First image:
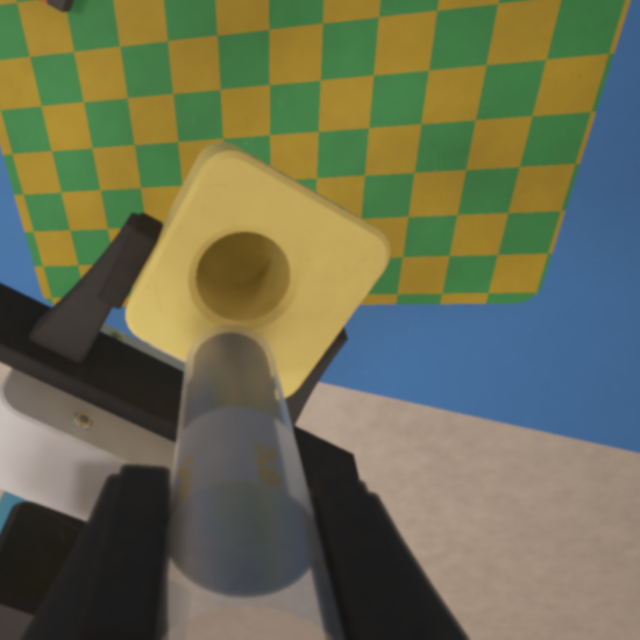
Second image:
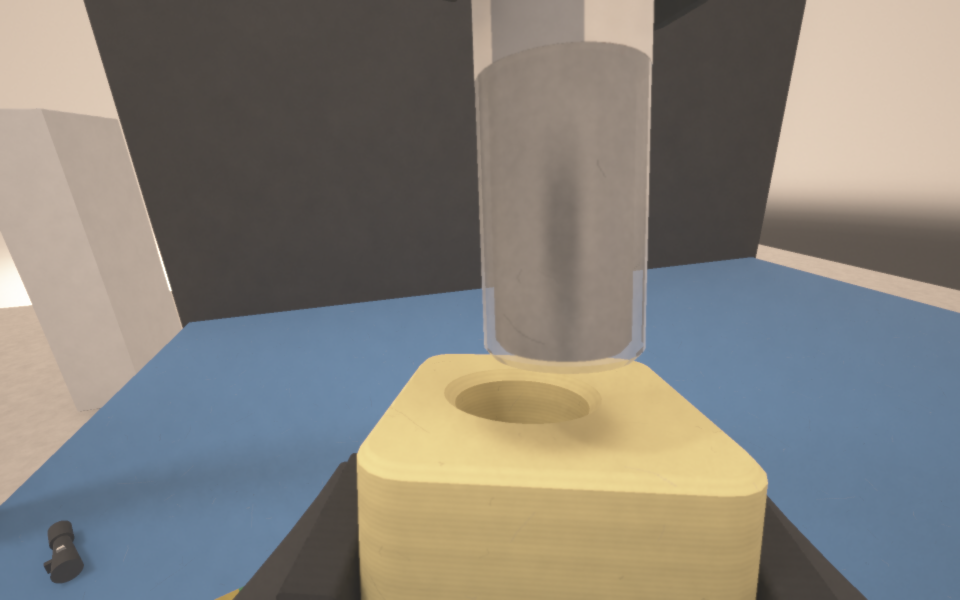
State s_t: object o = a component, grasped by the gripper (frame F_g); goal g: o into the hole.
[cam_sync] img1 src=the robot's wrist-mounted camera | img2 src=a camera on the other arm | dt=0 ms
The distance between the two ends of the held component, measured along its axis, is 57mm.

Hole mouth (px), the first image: (243, 280)
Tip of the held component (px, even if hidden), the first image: (229, 362)
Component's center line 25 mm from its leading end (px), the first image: (235, 444)
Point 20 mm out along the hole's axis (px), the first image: (256, 319)
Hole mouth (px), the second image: (521, 391)
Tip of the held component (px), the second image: (561, 351)
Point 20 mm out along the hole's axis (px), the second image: (524, 255)
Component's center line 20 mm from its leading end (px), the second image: (560, 166)
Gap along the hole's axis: 10 mm
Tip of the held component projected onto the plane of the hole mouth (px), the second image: (558, 433)
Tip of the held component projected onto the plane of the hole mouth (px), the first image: (226, 340)

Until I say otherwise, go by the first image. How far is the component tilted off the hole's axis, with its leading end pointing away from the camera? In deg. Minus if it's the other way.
1

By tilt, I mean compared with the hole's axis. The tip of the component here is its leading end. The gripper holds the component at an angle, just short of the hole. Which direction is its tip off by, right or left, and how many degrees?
Right, 3 degrees

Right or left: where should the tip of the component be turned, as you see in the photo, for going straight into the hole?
left

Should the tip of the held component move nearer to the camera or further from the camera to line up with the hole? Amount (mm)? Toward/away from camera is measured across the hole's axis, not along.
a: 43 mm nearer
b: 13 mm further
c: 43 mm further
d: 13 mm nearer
d

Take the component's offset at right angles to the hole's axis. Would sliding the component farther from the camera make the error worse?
Yes
